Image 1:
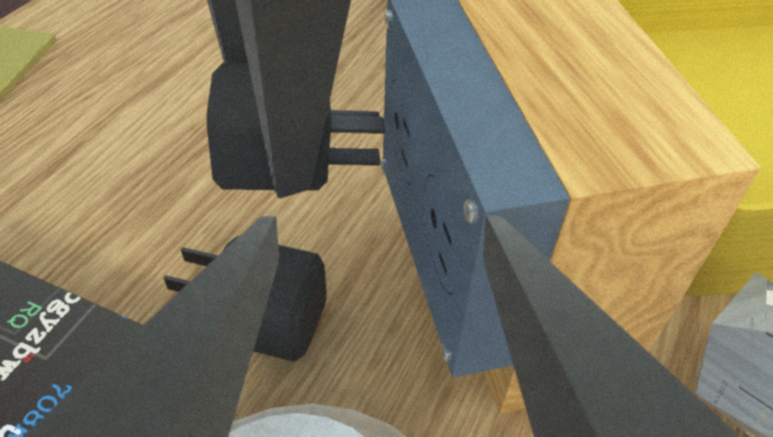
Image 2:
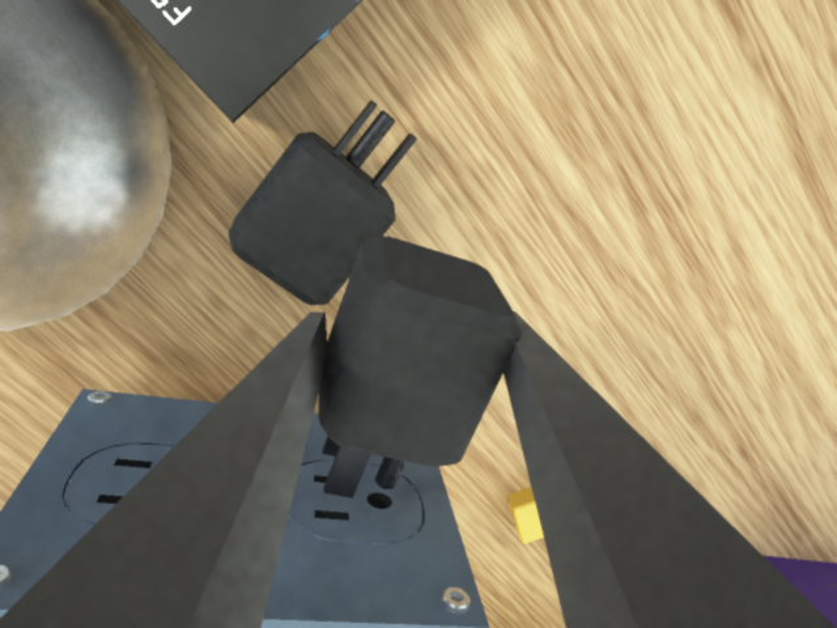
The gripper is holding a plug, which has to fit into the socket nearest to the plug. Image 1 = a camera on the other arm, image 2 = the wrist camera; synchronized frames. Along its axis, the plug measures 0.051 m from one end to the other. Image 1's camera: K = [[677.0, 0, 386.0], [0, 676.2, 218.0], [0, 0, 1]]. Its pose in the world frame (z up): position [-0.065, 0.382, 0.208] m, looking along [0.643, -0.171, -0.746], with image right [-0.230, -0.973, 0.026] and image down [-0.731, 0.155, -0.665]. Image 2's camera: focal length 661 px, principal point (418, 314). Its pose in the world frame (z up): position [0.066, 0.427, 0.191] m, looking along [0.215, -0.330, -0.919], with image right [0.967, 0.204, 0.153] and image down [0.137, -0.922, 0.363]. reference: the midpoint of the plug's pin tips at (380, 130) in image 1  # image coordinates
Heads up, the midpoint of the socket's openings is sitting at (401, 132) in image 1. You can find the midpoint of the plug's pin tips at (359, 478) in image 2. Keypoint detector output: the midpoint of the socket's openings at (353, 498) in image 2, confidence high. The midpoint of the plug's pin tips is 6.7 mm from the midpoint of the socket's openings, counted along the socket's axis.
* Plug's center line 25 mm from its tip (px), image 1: (299, 128)
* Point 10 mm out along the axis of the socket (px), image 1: (370, 136)
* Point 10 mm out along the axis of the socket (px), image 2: (361, 460)
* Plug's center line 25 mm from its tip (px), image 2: (397, 384)
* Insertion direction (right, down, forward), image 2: [-0.20, 0.92, 0.33]
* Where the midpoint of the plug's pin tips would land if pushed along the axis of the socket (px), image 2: (353, 504)
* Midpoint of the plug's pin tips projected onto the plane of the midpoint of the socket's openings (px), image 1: (401, 127)

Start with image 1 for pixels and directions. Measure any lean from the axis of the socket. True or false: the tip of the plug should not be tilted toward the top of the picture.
False

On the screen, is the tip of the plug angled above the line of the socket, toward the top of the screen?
No

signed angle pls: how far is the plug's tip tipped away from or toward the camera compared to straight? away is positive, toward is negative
-3°

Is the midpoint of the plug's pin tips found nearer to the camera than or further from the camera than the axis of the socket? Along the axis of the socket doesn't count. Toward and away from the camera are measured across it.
Nearer

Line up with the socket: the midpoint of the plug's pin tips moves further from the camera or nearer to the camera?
Further
